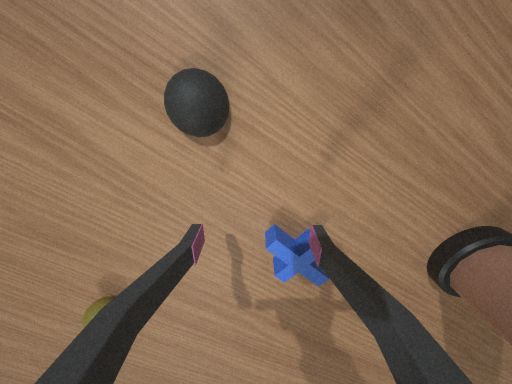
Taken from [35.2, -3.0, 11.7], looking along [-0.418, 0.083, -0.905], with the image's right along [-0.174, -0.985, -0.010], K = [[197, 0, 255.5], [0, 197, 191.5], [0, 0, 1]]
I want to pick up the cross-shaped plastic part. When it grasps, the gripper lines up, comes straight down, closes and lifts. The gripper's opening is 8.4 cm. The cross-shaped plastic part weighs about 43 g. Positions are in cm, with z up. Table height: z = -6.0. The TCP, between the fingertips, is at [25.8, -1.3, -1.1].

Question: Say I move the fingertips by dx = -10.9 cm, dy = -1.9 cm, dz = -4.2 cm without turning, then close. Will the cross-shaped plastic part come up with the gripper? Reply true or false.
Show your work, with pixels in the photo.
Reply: Open fingertips: [253, 281] and [322, 282]
Their height above the table: 0.7 cm
Way in: clear.
Between the pads: nothing. They close 0.8 cm to the side of it.
Answer: false
